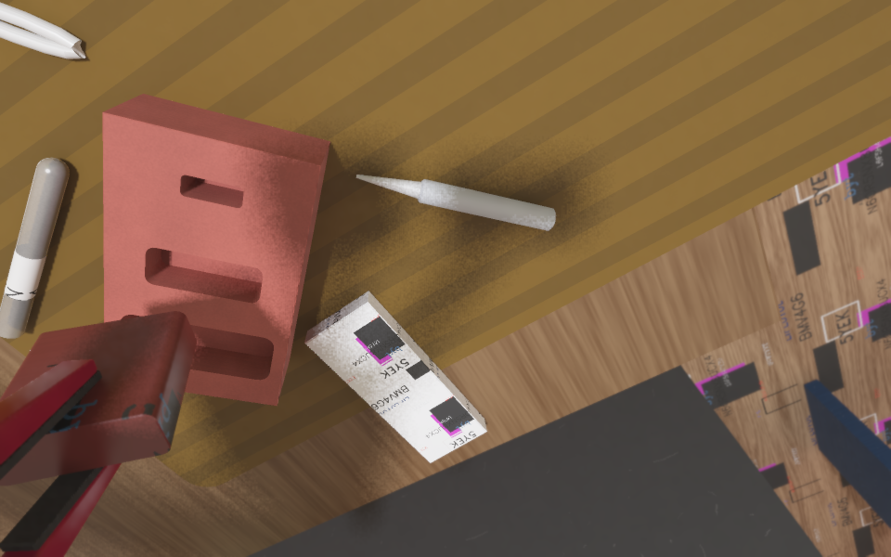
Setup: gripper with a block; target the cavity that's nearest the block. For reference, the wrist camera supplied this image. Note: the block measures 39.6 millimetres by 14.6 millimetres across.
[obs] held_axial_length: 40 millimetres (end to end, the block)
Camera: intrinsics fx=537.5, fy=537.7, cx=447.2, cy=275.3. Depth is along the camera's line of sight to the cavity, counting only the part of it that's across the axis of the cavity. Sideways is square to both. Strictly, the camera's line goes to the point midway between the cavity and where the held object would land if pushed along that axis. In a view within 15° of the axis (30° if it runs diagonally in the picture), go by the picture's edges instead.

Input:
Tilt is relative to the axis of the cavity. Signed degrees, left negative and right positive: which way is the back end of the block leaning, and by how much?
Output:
+9°
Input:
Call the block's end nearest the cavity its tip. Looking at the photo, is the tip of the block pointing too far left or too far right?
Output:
It's pointing too far left.
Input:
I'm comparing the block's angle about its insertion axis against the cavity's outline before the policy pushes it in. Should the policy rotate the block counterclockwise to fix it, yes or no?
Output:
No.
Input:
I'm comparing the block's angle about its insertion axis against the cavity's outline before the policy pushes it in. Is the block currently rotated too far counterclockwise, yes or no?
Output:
Yes.
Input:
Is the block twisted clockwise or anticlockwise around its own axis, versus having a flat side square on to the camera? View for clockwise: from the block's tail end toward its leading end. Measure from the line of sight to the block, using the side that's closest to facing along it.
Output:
Anticlockwise
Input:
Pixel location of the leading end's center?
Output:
[120, 340]
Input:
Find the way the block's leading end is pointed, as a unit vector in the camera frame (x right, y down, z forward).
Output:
[-0.22, -0.55, 0.81]
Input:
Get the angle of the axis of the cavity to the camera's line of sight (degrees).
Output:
34
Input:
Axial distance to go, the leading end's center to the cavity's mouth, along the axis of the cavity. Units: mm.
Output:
43.2 mm
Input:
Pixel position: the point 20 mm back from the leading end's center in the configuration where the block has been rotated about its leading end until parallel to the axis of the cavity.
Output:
[86, 385]
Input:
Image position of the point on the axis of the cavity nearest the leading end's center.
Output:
[159, 346]
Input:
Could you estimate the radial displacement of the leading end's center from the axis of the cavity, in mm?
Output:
10.5
